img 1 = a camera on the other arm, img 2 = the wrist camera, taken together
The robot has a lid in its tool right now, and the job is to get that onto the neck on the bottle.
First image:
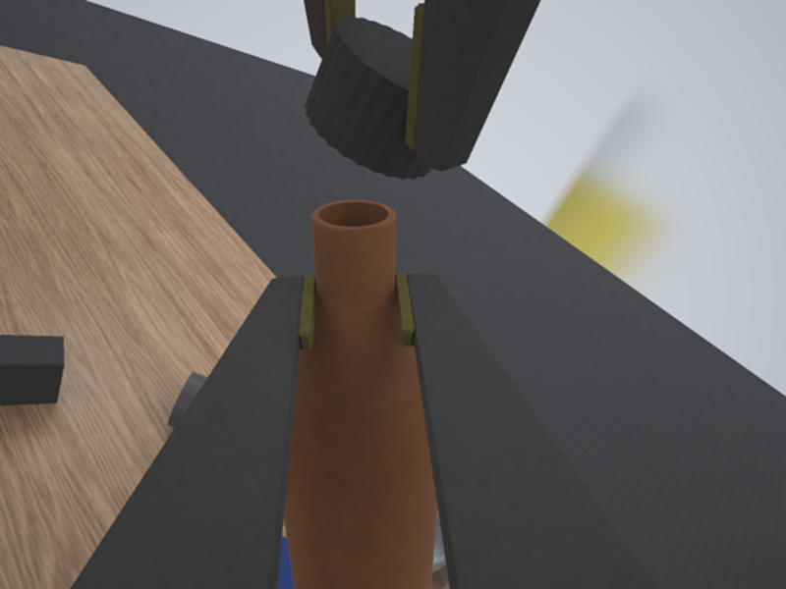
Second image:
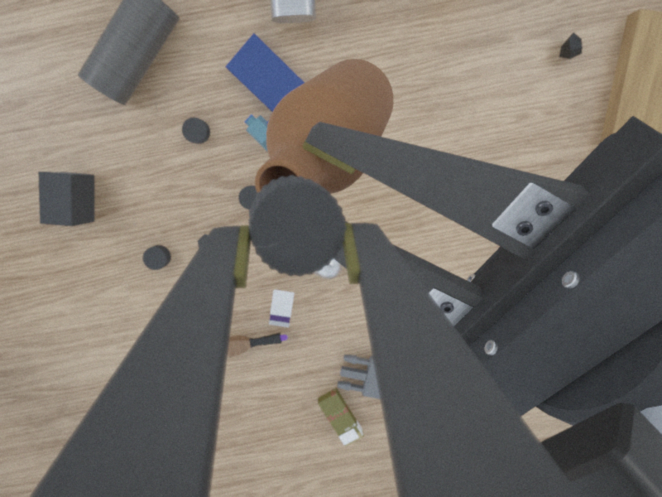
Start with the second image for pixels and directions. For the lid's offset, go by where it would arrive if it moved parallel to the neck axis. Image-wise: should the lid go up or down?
Up
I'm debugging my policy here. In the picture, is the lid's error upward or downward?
Downward
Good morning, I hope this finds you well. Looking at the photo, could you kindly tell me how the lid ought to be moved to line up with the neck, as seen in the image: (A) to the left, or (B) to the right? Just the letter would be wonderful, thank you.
A
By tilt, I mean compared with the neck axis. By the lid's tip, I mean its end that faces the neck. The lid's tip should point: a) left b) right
b
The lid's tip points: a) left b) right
a
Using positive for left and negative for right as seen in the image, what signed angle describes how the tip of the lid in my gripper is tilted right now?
25°
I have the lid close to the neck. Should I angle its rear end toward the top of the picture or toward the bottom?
Bottom
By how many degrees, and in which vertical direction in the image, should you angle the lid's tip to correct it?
14° up
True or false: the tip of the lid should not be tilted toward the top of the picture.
False
